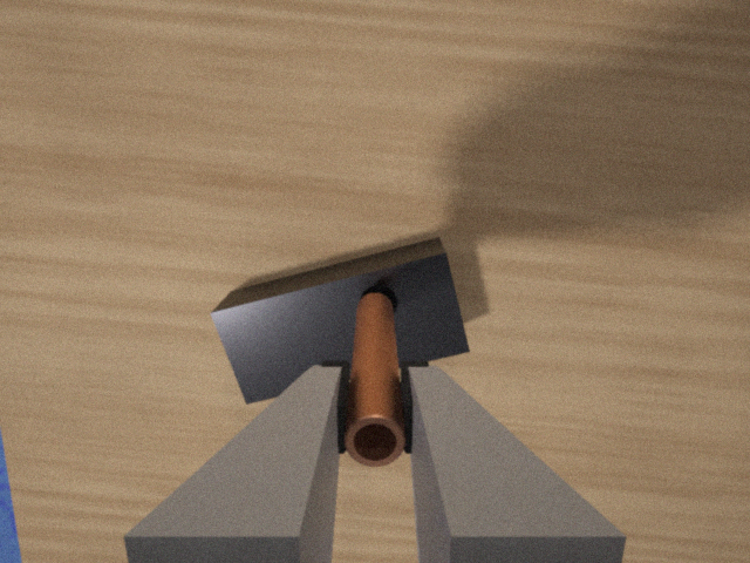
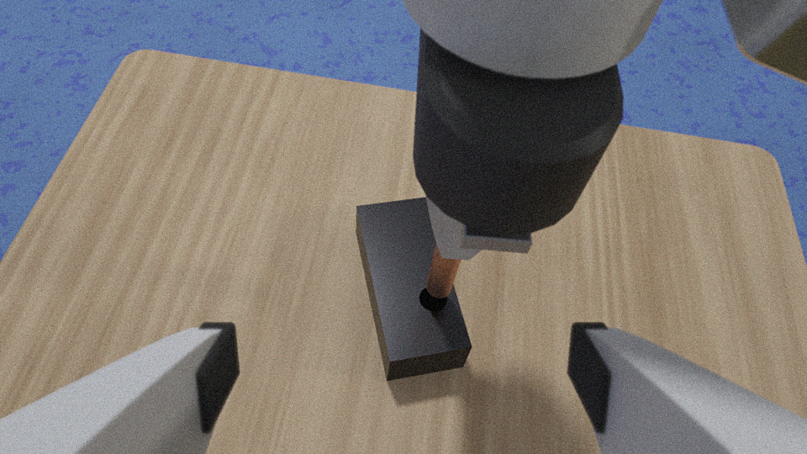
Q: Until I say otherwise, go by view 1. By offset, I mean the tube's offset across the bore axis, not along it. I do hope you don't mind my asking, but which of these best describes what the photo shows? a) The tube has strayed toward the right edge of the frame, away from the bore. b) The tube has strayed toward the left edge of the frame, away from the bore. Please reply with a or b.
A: b
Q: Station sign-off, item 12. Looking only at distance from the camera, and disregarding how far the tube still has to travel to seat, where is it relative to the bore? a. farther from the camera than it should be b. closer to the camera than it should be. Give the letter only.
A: b
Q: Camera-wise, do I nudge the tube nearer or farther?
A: farther
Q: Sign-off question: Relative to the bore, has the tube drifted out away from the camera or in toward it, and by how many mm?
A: In toward the camera, 1.3 mm
